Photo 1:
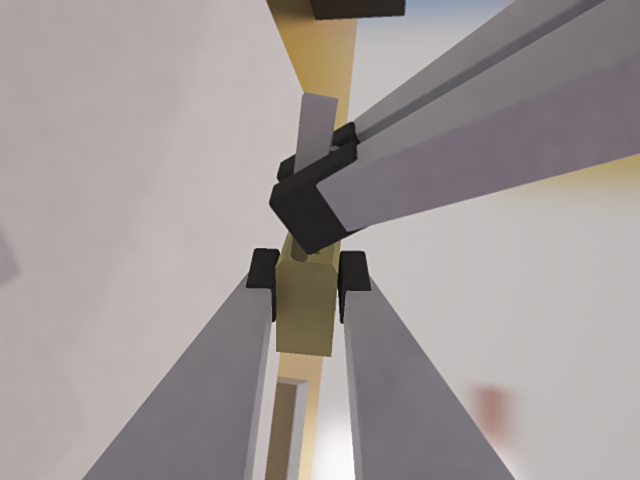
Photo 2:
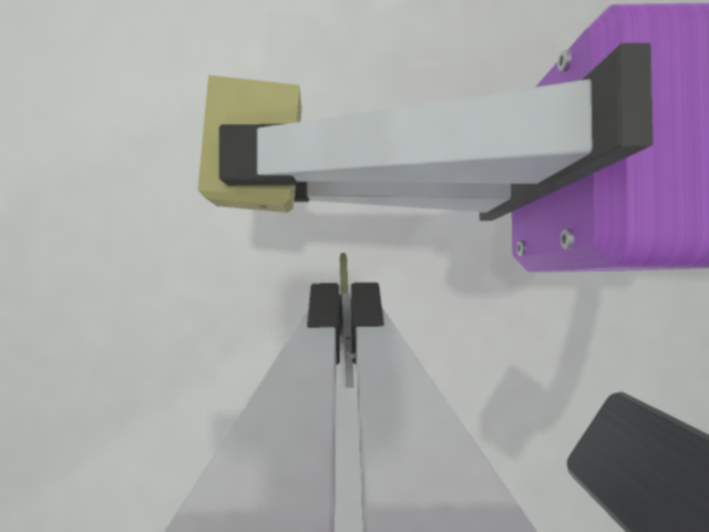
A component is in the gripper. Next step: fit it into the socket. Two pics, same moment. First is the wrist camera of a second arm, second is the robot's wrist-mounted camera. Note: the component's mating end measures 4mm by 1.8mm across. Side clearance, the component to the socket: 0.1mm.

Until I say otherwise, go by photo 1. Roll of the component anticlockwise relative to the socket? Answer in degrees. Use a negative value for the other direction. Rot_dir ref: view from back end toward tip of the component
-6
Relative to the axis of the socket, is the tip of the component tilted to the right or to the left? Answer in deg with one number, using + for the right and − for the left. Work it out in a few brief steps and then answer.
Tip at [299, 259]
30 mm back along its center line: [315, 137]
If it were straight, that would be at [302, 130]
The difference has a component of 13.3 px to the right
At about 5.12 px/mm, that's 13.3 / 5.12 = 2.6 mm
Its back end leans asin(2.6 / 30) = 5° that way, so its tip points to the left
=> -5
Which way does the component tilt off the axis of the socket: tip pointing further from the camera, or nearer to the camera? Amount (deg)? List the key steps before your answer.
Tip at [299, 259]
30 mm back along its center line: [315, 137]
If it were straight, that would be at [302, 130]
The difference has a component of 4.9 px nearer to the camera
At about 1.3 px/mm, that's 4.9 / 1.3 = 3.8 mm
Its back end leans asin(3.8 / 30) = 7° that way, so its tip points further from the camera
=> further, 7 deg
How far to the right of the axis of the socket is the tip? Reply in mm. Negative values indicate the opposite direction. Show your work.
Tip at [299, 259], socket at [313, 251]
Gap along the axis ≈ 11.2 mm
Pushed straight in, it lands at [298, 299]
Its miss has a component of 13.4 px to the left
Scale that way ≈ 3.71 px/mm
Offset = 13.4 / 3.71 = 3.6 mm
=> -3.6
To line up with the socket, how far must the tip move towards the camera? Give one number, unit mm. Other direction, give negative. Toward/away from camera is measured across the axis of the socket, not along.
-23.4
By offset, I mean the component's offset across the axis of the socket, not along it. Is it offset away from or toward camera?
Toward
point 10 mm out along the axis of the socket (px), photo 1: [314, 221]
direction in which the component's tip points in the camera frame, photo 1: [-0.13, 0.81, 0.58]
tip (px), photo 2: [342, 253]
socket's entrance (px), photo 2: [263, 206]
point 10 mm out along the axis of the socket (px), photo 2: [260, 241]
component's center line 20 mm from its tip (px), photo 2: [345, 322]
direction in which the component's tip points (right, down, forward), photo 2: [-0.04, -0.99, 0.13]
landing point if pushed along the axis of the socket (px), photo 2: [345, 214]
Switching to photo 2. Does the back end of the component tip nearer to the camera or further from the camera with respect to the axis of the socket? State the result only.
nearer
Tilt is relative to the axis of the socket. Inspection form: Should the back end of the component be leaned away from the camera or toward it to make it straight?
The back end should be leaned 6° away from the camera.
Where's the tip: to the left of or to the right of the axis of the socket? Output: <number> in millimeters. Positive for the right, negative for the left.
23.7
